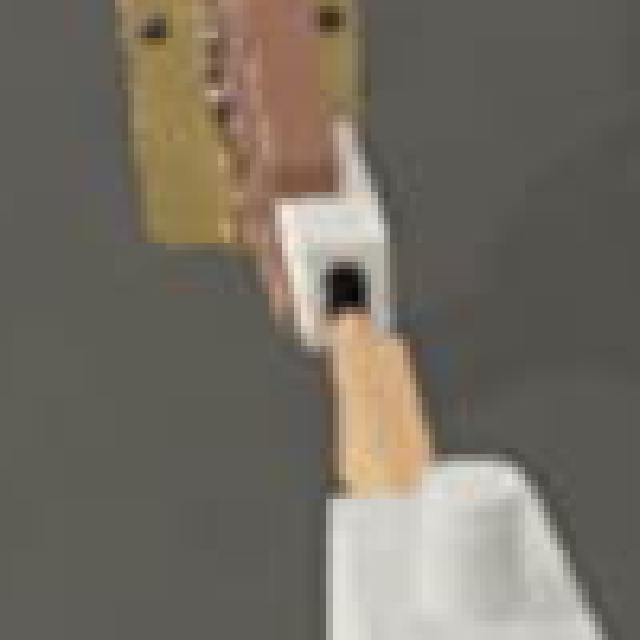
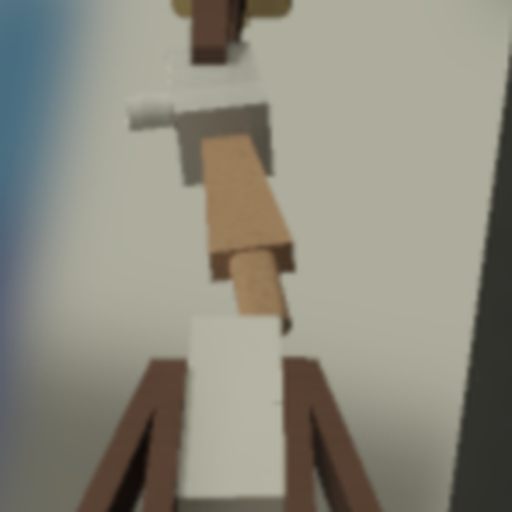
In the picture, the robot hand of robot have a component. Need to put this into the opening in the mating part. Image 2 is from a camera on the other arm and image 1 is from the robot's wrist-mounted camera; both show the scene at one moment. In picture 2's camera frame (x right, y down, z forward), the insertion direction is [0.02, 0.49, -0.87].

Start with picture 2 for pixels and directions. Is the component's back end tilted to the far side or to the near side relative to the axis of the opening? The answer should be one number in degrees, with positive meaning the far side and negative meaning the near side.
0.0

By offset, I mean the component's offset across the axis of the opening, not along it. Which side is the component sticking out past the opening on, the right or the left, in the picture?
right

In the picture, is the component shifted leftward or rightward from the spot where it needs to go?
It's shifted rightward.

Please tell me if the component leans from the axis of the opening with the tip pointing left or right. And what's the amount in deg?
Right, 7.0°

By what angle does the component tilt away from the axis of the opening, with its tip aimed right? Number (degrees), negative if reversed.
7.0

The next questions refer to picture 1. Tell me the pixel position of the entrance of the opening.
(346, 294)

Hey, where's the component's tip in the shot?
(352, 344)

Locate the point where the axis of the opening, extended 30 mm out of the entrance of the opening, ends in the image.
(384, 439)

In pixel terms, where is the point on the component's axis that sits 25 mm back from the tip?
(381, 438)

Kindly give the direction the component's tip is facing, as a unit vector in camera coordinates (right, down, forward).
[-0.20, -0.37, 0.91]

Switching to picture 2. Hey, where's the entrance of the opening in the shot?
(236, 342)

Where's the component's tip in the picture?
(267, 328)

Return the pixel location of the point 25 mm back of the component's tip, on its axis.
(246, 234)

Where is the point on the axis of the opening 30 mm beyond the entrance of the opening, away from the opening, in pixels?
(240, 228)

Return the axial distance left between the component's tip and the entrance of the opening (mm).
3 mm

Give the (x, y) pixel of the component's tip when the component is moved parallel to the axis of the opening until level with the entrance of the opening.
(267, 342)

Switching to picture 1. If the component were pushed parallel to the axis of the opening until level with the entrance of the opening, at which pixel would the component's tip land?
(348, 330)

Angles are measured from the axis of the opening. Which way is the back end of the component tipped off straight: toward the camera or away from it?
The back end is tipped toward the camera.

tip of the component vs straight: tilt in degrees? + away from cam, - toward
+6.9°
